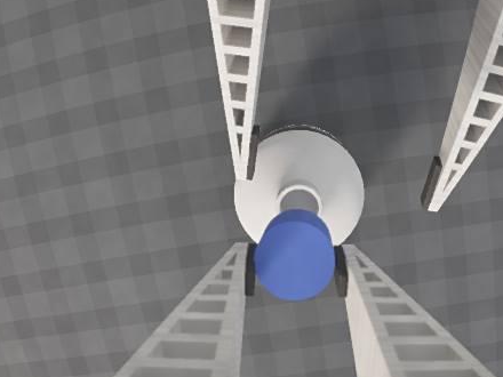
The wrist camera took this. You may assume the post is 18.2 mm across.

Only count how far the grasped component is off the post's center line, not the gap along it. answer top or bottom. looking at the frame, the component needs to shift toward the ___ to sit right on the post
top

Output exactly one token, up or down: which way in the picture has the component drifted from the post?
down

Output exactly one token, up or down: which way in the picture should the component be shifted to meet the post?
up

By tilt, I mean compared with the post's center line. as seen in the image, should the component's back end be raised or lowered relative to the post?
it should be lowered.

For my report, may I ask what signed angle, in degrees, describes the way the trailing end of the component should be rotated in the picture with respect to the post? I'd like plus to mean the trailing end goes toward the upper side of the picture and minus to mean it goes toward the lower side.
-5°
